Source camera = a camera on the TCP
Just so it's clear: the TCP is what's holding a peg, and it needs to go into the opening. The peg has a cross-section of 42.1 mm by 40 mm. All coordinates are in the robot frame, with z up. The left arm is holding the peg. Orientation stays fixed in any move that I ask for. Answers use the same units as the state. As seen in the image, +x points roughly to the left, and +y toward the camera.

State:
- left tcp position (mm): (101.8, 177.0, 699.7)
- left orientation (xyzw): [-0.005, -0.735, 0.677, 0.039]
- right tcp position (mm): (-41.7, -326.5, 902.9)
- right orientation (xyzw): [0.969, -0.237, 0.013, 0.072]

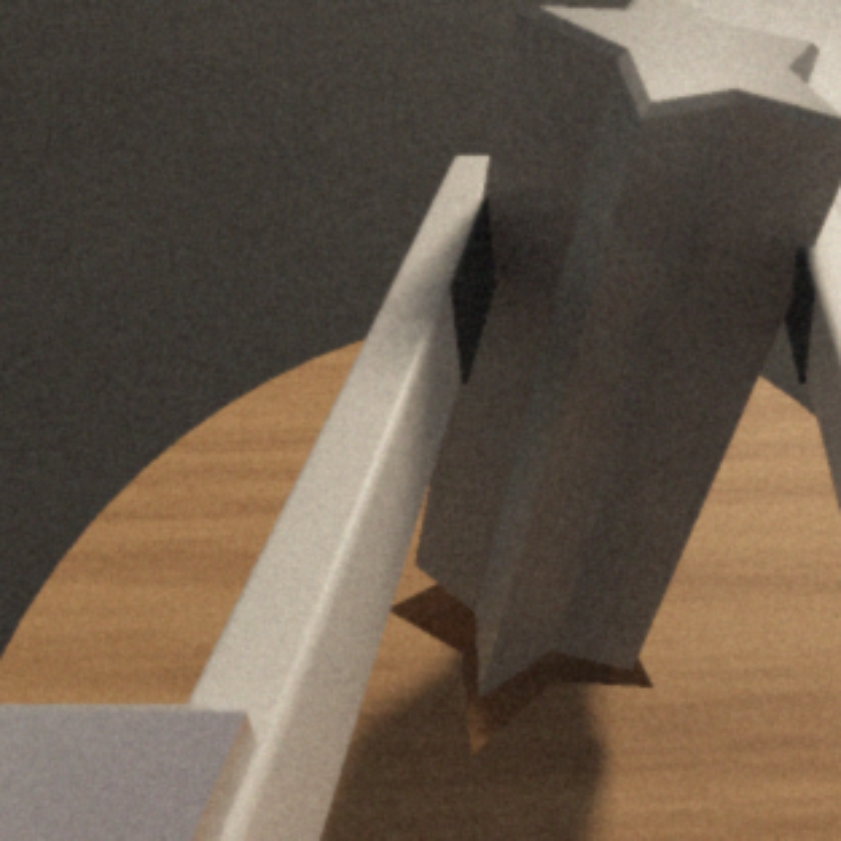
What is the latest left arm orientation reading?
[-0.005, -0.735, 0.677, 0.039]
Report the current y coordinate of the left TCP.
177.0 mm
